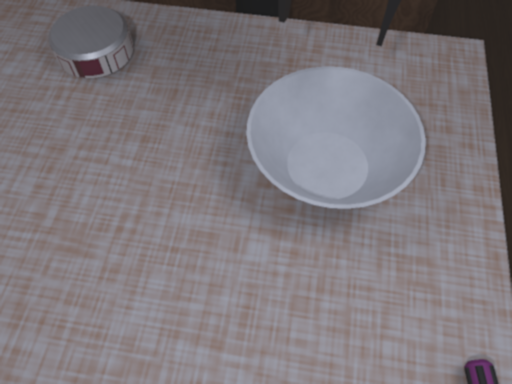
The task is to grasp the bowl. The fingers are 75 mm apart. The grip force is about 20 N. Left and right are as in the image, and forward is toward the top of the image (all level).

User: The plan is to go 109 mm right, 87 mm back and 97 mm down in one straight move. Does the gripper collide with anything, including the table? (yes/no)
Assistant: yes
